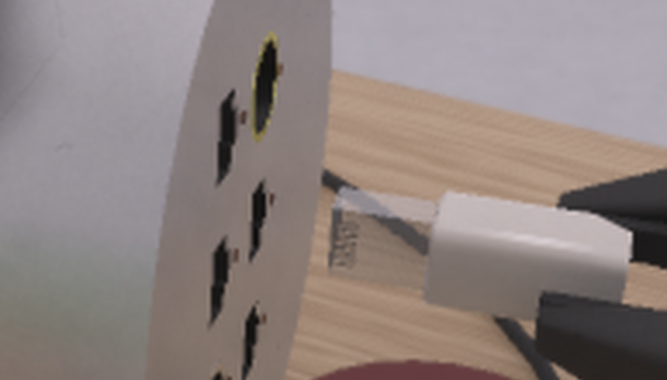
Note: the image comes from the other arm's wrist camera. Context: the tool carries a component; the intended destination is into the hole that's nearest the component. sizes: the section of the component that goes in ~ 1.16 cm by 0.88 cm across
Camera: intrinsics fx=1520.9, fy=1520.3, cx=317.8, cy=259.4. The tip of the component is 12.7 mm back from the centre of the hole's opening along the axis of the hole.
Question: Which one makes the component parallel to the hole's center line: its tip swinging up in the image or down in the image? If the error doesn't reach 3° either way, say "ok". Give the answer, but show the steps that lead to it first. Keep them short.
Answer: Tip at [334, 231]
30 mm back along its center line: [534, 263]
If it were straight, that would be at [534, 263]
The difference has a component of 0.0 px down in the image
At about 6.84 px/mm, that's 0.0 / 6.84 = 0.0 mm
Its back end leans asin(0.0 / 30) = 0° that way
So: ok
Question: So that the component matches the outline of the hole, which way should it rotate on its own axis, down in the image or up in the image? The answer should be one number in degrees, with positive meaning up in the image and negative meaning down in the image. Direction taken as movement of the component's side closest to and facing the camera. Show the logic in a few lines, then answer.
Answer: Across its tip, its midline runs from [332, 264] to [336, 197]
Matched to the hole, that would run from [331, 265] to [337, 195]
So it's rolled about 5° down in the image
So: 5
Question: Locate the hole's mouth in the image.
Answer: [256, 220]
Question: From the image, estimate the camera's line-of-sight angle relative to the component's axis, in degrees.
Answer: 81°
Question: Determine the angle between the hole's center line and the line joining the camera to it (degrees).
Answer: 78°
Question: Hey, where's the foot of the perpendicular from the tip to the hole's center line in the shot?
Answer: [337, 233]
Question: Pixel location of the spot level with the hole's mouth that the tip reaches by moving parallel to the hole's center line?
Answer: [252, 218]
